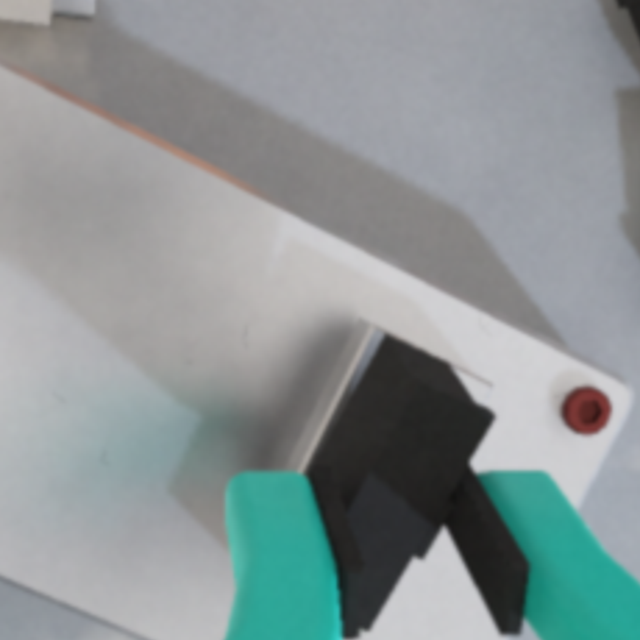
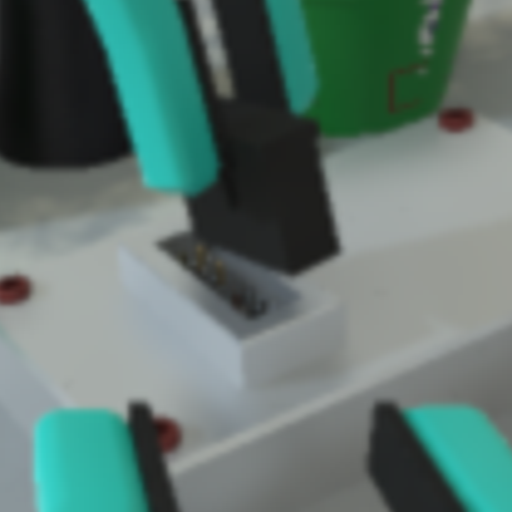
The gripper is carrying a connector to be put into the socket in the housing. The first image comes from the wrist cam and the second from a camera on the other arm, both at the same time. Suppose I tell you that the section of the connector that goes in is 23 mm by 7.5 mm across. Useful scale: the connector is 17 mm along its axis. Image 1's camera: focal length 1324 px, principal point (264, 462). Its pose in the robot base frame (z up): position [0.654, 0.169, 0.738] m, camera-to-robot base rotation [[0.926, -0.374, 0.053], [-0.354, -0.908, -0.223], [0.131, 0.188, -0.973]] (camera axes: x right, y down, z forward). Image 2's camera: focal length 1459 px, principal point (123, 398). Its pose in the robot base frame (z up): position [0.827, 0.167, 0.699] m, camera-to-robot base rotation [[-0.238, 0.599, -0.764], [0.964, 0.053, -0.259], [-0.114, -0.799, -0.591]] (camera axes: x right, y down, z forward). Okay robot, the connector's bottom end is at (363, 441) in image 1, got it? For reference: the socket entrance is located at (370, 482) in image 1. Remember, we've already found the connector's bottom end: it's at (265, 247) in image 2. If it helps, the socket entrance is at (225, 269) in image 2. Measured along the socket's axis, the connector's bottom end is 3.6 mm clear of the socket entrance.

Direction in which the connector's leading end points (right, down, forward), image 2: [0.27, 0.85, 0.45]
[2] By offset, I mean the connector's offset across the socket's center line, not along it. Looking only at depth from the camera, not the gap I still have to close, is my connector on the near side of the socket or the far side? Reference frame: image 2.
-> It's on the near side.
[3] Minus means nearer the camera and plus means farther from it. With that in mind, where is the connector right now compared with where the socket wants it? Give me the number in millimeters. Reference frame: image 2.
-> -1.5 mm
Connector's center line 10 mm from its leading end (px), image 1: (380, 480)
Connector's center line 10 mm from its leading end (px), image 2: (247, 173)
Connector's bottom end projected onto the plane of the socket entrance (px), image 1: (356, 435)
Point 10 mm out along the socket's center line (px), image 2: (219, 200)
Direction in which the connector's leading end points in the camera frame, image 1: [-0.09, -0.39, 0.91]
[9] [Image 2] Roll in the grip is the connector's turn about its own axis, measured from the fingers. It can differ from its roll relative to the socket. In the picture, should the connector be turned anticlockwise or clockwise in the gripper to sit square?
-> anticlockwise
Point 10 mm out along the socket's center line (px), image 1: (391, 502)
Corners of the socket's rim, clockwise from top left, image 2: (152, 242), (204, 222), (304, 297), (249, 320)
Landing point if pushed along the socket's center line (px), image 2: (266, 271)
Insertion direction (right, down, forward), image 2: [0.11, 0.80, 0.59]
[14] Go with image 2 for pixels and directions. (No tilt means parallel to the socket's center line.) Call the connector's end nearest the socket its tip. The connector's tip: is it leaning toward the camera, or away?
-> toward
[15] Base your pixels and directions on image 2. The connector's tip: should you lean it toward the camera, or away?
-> away
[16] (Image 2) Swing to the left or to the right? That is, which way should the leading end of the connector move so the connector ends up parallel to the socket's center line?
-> Left
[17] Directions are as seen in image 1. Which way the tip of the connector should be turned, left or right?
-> It should be turned to the left.
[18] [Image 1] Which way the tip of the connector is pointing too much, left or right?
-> It points too much to the right.
